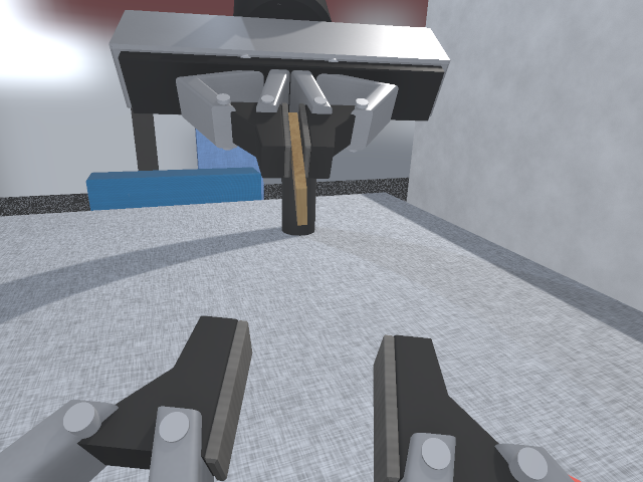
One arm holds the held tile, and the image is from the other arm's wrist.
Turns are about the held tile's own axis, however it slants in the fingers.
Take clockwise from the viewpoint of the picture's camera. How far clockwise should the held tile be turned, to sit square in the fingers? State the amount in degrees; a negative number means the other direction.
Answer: 4.9
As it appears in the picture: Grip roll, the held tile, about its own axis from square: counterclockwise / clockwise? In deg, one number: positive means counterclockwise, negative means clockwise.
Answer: 4.9
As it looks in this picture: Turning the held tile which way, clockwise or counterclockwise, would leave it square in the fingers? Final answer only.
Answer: clockwise
